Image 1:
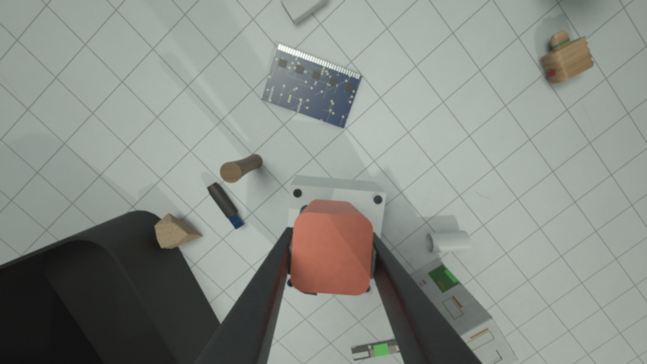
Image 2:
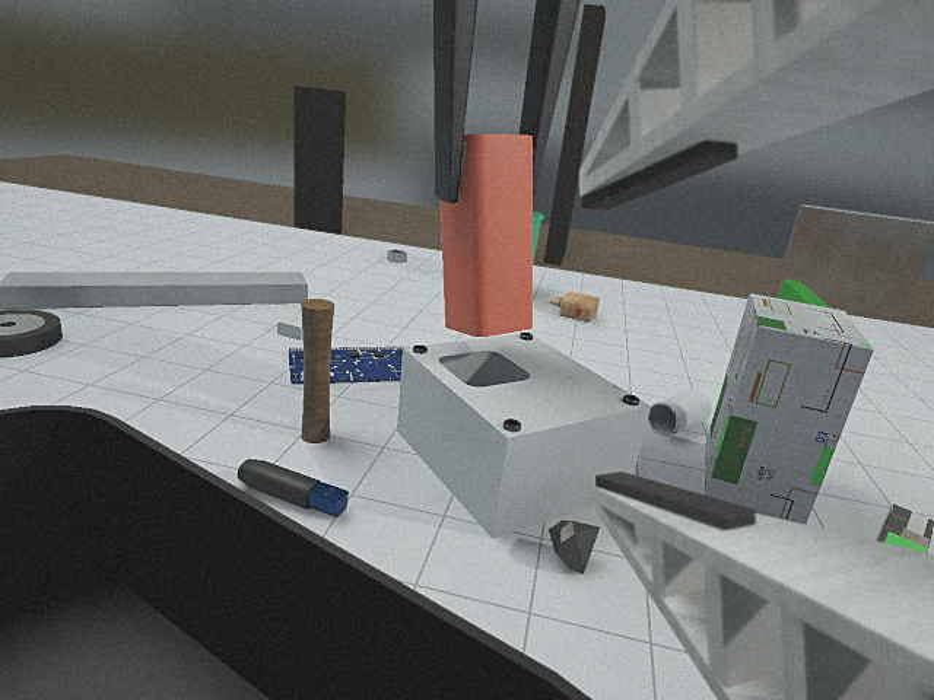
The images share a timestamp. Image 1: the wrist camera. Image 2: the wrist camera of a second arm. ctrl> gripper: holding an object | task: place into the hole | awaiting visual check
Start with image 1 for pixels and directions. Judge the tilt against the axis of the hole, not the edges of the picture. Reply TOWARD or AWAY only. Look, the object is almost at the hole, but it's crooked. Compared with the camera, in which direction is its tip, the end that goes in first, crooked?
AWAY
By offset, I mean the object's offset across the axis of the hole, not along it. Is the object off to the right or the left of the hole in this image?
The right
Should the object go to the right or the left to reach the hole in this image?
The left
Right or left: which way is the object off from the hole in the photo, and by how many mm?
Right, 7.0 mm
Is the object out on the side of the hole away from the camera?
No
